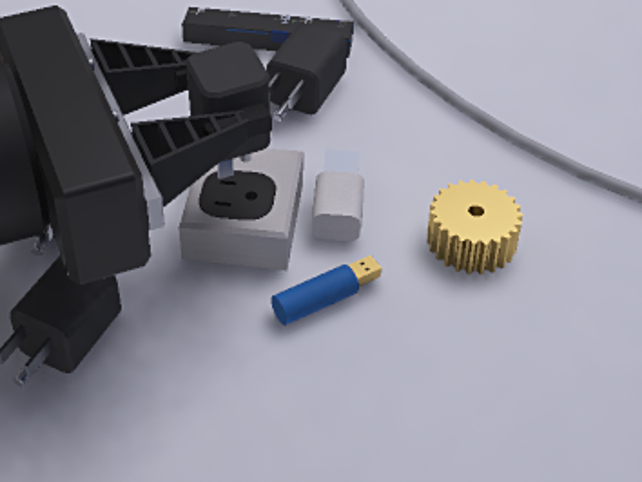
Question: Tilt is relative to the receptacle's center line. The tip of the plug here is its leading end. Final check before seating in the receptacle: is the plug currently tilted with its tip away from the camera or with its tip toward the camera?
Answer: It is tilted with its tip 2.3° away from the camera.
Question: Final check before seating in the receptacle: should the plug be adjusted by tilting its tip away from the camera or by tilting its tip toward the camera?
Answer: It should be adjusted by tilting its tip 2.3° toward the camera.
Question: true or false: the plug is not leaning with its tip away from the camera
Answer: false
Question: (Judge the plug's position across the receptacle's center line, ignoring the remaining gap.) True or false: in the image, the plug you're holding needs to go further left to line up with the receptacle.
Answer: False
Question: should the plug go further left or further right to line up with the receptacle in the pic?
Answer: further right
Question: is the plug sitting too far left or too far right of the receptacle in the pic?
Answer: too far left
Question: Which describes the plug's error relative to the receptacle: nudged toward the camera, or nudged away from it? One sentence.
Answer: It's nudged toward the camera.
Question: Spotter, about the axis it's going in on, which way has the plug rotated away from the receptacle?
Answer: Counterclockwise
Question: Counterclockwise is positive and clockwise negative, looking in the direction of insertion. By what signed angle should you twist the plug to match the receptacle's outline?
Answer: -30.2°
